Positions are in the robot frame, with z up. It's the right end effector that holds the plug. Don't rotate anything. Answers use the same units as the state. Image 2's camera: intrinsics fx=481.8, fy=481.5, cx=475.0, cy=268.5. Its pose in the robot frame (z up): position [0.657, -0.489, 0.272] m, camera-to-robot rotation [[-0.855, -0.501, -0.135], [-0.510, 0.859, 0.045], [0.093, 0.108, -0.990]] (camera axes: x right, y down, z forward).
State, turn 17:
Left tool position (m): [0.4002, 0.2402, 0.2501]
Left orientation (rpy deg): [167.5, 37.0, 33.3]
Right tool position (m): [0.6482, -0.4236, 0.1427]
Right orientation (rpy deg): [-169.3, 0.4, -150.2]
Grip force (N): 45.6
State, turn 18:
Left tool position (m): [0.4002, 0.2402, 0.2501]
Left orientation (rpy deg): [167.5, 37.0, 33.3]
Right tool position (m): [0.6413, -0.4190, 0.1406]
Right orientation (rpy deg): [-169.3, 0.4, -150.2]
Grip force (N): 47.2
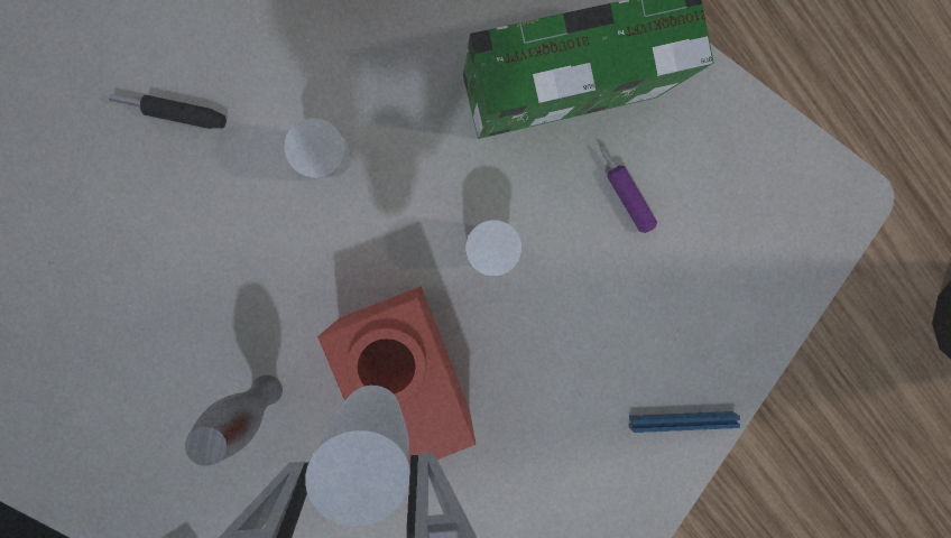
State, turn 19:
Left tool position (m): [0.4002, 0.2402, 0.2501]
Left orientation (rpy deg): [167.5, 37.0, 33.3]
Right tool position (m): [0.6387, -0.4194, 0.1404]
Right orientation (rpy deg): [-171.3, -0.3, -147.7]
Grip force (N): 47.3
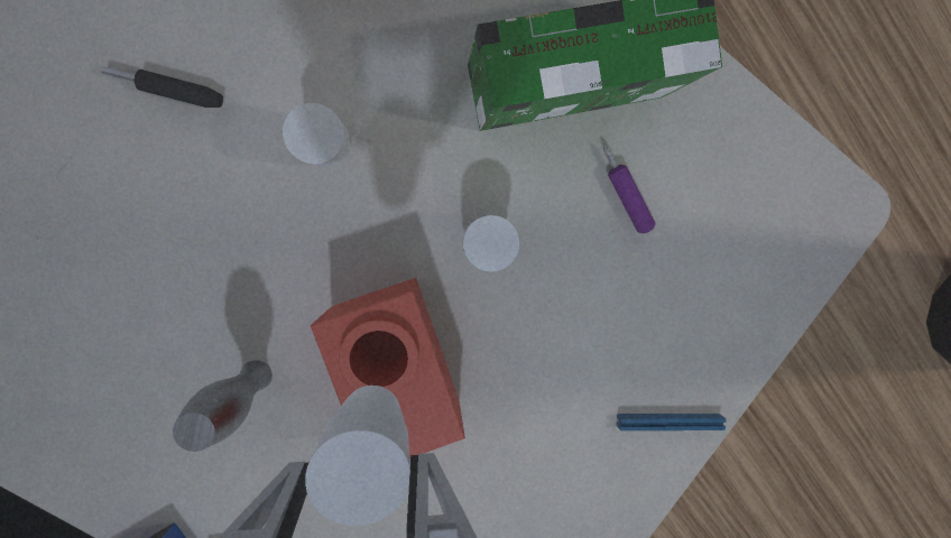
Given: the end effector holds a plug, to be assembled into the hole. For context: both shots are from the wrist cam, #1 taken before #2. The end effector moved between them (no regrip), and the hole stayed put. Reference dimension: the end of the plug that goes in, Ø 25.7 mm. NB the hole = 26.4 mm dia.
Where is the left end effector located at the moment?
[0.4002, 0.2402, 0.2501]

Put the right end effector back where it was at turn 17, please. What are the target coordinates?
[0.6482, -0.4236, 0.1427]

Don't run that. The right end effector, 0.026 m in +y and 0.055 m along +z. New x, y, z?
[0.6387, -0.3934, 0.1954]

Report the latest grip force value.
47.3 N
